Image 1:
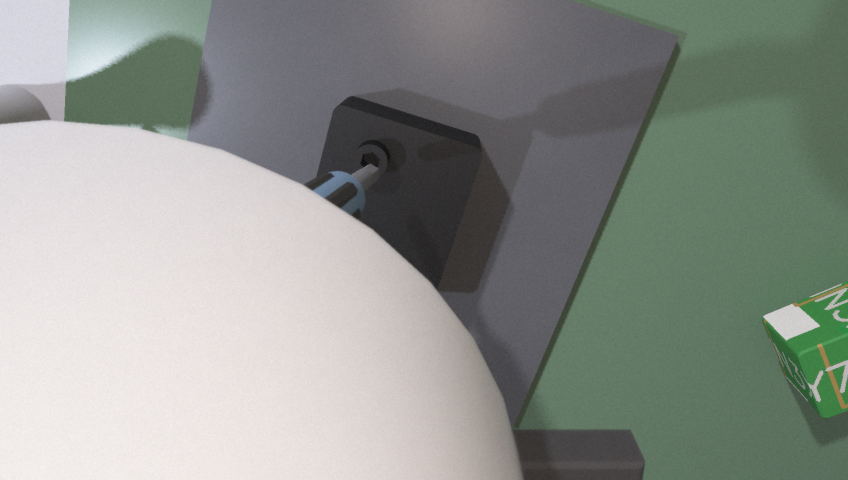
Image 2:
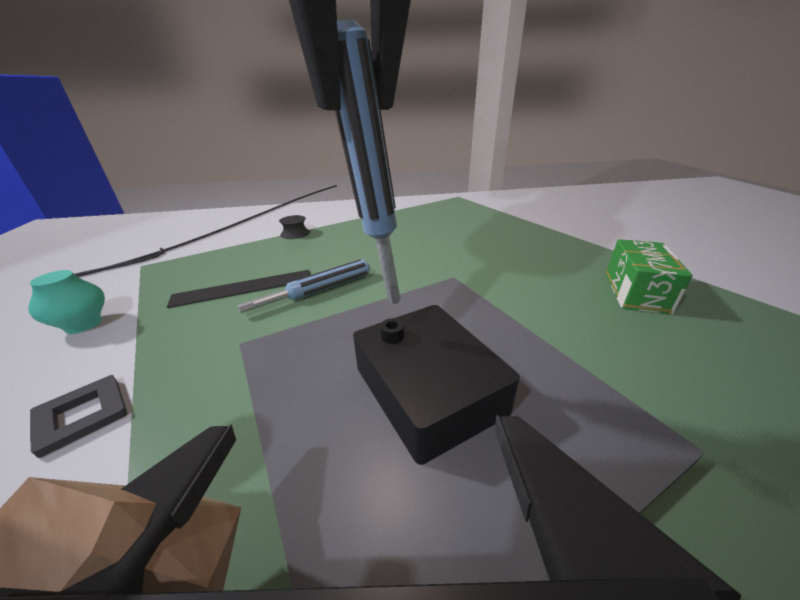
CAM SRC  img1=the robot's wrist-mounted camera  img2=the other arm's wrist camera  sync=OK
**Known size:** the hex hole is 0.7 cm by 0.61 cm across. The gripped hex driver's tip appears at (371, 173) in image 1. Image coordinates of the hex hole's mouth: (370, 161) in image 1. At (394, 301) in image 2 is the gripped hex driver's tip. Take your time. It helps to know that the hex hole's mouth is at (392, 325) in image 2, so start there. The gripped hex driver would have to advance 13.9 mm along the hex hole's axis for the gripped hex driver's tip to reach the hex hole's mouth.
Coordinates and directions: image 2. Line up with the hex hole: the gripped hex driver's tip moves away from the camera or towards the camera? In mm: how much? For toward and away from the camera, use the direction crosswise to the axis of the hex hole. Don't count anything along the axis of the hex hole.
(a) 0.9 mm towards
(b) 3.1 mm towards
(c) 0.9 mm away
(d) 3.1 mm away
a
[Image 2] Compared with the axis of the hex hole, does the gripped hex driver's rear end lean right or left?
Left
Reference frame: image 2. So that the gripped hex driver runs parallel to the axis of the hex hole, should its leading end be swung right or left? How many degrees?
Left, 7°
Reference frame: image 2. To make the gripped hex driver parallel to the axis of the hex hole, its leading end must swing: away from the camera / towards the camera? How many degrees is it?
Towards, 1°
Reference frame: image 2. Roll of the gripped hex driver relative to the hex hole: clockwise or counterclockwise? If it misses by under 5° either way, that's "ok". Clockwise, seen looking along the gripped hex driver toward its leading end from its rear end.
Counterclockwise
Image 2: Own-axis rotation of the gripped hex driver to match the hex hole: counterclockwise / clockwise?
Clockwise
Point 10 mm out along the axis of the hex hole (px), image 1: (366, 168)
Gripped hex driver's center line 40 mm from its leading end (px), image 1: (337, 199)
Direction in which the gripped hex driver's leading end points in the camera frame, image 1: [0.15, -0.27, 0.95]
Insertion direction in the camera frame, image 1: [0.05, -0.34, 0.94]
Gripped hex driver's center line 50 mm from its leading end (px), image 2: (375, 200)
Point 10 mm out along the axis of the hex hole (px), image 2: (391, 308)
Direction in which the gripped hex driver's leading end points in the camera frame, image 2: [0.14, 0.82, 0.56]
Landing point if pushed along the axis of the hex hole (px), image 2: (395, 323)
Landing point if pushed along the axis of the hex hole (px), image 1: (375, 163)
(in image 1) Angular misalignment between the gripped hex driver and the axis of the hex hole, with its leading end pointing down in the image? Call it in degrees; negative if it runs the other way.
4
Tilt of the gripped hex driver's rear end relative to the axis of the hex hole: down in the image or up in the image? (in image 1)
Up
